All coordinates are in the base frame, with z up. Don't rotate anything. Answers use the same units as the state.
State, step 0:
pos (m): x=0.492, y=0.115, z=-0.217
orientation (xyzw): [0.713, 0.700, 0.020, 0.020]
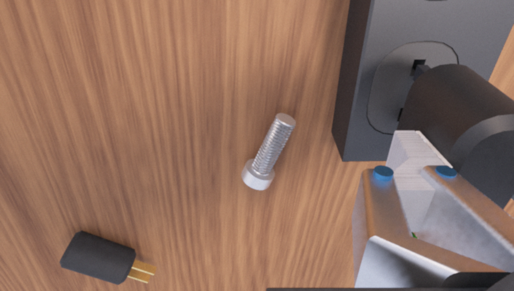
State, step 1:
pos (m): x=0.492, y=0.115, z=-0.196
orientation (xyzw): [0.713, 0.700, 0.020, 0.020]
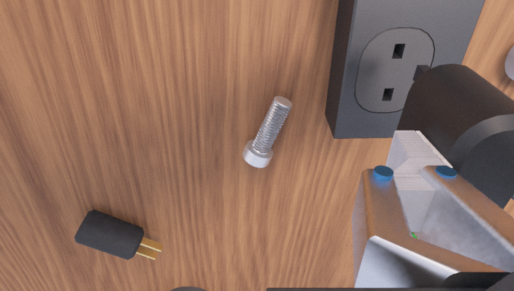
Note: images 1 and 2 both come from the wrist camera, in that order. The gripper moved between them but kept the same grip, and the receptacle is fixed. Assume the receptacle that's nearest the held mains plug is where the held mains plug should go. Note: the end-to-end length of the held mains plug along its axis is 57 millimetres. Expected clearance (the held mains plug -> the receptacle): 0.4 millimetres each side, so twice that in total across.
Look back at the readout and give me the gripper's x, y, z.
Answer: x=0.492, y=0.115, z=-0.196
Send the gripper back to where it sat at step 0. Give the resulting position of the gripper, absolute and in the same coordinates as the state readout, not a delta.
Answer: x=0.492, y=0.115, z=-0.217
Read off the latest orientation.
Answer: [0.713, 0.700, 0.020, 0.020]
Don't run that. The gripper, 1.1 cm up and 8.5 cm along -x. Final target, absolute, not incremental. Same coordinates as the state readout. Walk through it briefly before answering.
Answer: Now at x=0.492, y=0.115, z=-0.196
Move by x=-0.085, y=0.000, z=0.011
x: 0.492 - 0.085 = 0.407
y: 0.115 + 0.000 = 0.115
z: -0.196 + 0.011 = -0.185
Answer: x=0.407, y=0.115, z=-0.185
